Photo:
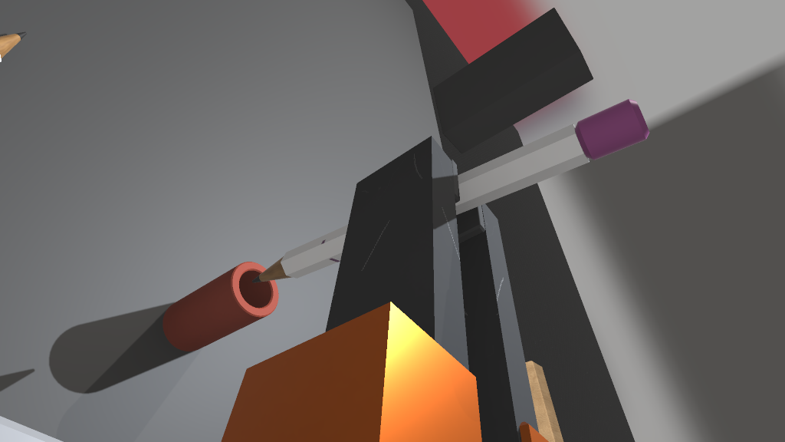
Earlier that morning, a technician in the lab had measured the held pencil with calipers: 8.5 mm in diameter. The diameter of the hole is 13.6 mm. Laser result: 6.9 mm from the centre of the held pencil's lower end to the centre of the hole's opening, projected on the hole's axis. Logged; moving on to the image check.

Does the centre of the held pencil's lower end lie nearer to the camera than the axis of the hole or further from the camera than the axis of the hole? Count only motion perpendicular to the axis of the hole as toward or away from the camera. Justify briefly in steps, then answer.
Leading end at [253, 281], hole at [256, 288]
Gap along the axis ≈ 6.9 mm
Pushed straight in, it lands at [239, 289]
Its miss has a component of 15.1 px nearer to the camera
Scale that way ≈ 2.28 px/mm
Offset = 15.1 / 2.28 = 6.6 mm
Final answer: nearer
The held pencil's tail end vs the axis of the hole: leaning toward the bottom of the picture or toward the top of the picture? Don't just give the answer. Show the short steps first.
Leading end at [253, 281]
50 mm back along its center line: [373, 230]
If it were straight, that would be at [372, 215]
The difference has a component of 13.8 px toward the bottom of the picture
At about 3.72 px/mm, that's 13.8 / 3.72 = 3.7 mm
Its tail end leans asin(3.7 / 50) = 4° that way, so its leading end points toward the top of the picture
Final answer: down
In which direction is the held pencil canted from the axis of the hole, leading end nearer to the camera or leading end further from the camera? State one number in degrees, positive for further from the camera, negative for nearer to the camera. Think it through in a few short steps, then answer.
Leading end at [253, 281]
50 mm back along its center line: [373, 230]
If it were straight, that would be at [372, 215]
The difference has a component of 5.8 px nearer to the camera
At about 1.79 px/mm, that's 5.8 / 1.79 = 3.2 mm
Its tail end leans asin(3.2 / 50) = 4° that way, so its leading end points further from the camera
Final answer: +4
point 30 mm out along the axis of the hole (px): [319, 254]
